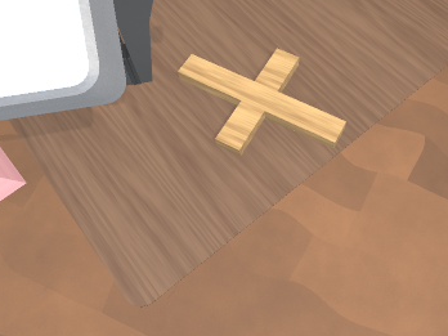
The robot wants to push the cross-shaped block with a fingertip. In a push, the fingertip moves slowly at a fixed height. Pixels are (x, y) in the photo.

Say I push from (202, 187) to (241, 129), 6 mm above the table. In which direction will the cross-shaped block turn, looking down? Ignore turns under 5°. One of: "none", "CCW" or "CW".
none
